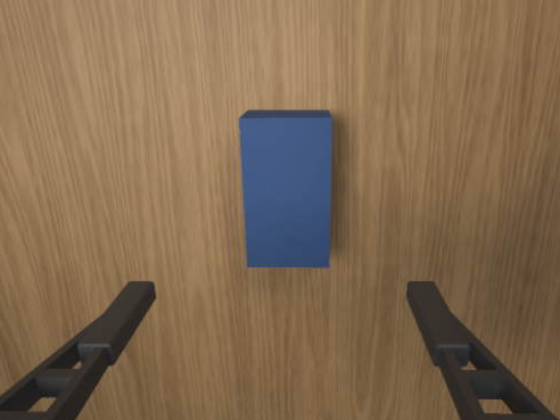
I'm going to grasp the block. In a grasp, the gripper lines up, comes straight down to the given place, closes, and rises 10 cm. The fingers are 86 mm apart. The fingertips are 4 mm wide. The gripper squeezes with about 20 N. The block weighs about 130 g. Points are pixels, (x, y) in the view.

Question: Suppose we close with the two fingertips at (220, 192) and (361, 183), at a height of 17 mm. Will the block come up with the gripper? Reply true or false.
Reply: true
